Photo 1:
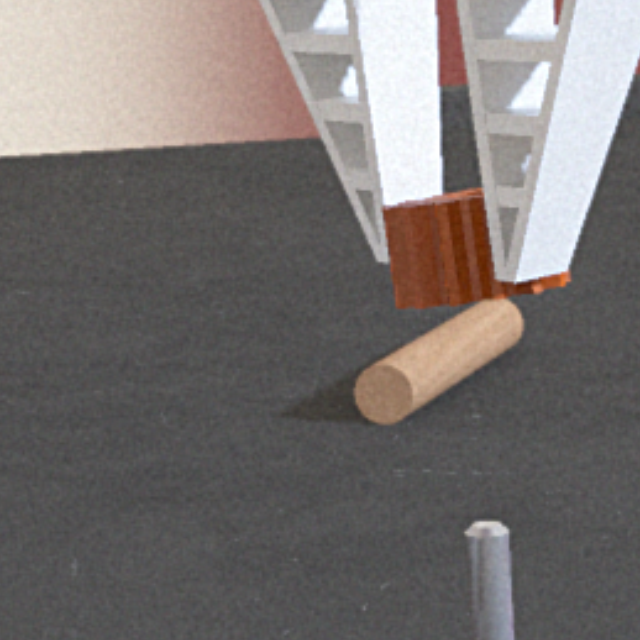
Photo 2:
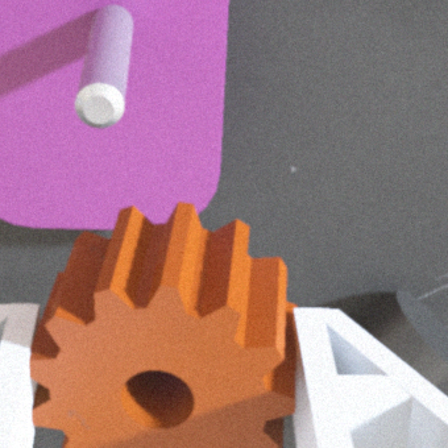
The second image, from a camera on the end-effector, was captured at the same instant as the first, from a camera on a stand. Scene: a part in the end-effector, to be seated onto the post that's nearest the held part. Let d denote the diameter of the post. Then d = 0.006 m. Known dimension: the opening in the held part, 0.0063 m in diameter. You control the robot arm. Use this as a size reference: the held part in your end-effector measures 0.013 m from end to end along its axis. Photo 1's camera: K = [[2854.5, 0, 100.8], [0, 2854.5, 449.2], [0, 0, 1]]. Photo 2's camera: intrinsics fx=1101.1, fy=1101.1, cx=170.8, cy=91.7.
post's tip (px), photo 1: (486, 524)
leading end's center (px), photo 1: (482, 294)
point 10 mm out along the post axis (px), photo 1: (483, 453)
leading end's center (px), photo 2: (174, 306)
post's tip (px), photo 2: (98, 109)
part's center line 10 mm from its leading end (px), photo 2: (162, 374)
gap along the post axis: 3.39 cm
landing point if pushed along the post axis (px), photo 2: (175, 152)
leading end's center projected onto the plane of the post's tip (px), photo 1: (494, 542)
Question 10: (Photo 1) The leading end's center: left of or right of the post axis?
right
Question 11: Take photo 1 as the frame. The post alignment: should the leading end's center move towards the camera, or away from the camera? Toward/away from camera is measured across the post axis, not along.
away
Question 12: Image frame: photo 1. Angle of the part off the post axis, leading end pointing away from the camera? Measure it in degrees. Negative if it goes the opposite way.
-4
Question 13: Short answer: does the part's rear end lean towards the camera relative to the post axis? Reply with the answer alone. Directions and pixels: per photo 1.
no
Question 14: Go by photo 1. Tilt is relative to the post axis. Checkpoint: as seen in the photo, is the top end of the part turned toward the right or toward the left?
left
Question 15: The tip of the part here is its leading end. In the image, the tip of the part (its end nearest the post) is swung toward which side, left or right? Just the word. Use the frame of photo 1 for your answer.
right
